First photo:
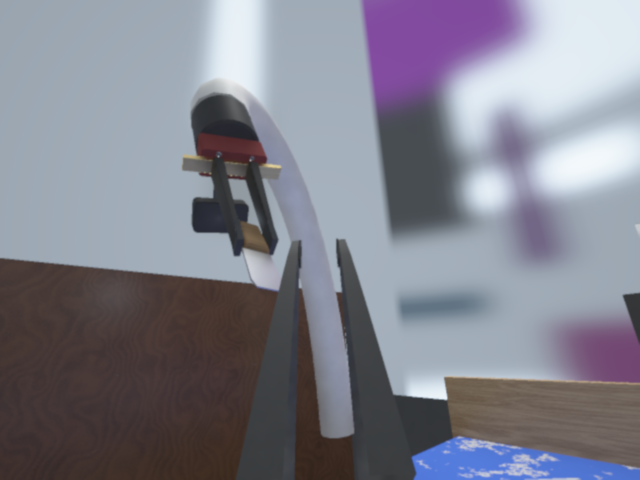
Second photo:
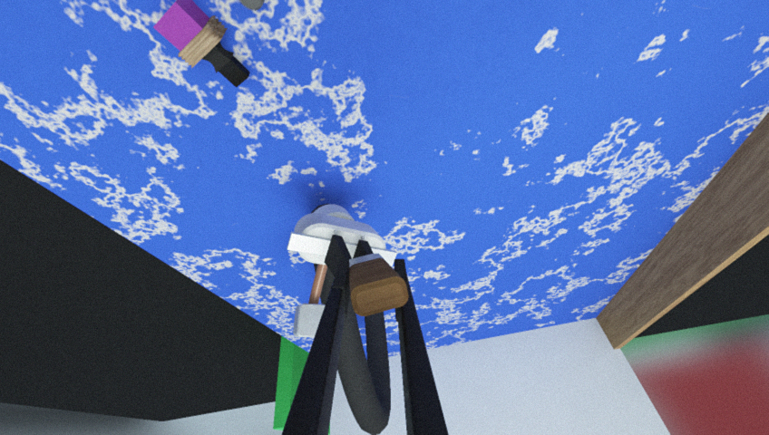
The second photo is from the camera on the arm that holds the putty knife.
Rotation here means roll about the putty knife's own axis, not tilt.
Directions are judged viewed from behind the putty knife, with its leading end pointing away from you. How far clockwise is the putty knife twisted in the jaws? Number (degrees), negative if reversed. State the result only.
-13
